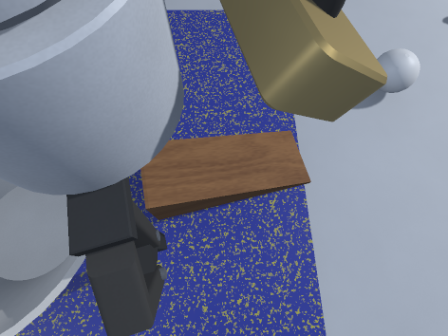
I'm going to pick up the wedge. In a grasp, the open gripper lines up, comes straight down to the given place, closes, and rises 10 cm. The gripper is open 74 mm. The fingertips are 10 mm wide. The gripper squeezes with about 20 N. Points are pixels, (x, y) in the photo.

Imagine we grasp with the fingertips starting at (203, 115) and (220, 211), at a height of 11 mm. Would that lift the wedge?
Yes
